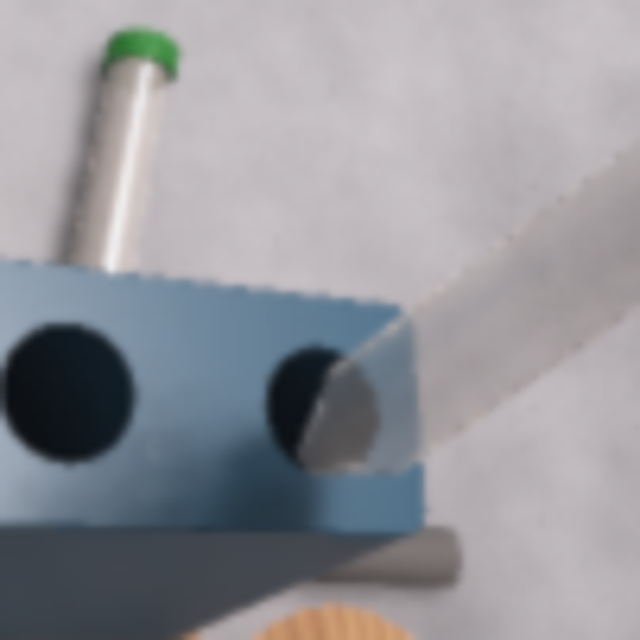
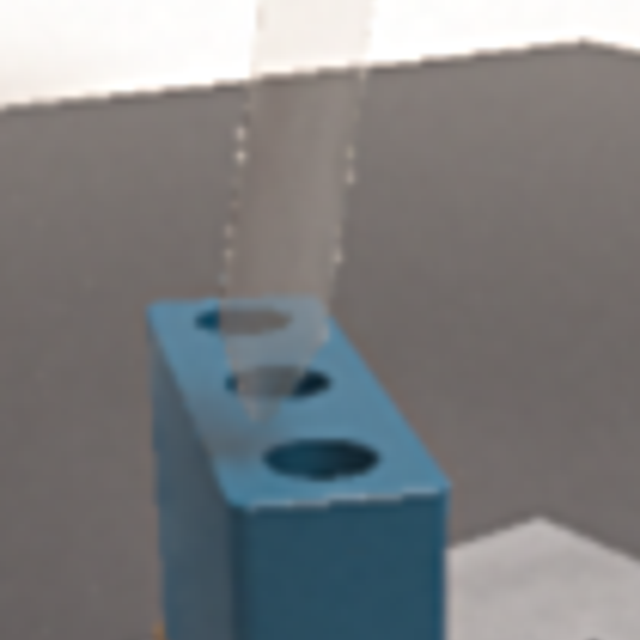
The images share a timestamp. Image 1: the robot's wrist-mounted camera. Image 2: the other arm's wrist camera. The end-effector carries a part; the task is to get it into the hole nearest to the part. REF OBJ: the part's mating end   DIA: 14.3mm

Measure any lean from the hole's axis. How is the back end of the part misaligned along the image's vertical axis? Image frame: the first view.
Tilted up
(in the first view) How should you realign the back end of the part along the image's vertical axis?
Tilt it down
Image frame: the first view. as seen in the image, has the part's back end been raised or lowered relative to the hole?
it's been raised.
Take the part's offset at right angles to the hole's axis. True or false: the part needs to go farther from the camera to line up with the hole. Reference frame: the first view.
True
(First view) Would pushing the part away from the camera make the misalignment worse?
No
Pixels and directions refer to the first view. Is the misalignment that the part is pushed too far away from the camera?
No
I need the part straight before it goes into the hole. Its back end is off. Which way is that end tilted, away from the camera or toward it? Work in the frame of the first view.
Away from the camera.
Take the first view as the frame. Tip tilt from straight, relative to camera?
8° toward the camera.
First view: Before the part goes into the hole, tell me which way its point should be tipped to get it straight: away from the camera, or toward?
Away
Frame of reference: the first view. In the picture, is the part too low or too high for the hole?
It's too low in the picture.
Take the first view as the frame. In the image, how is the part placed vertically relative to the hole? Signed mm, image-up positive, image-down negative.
-4.6 mm
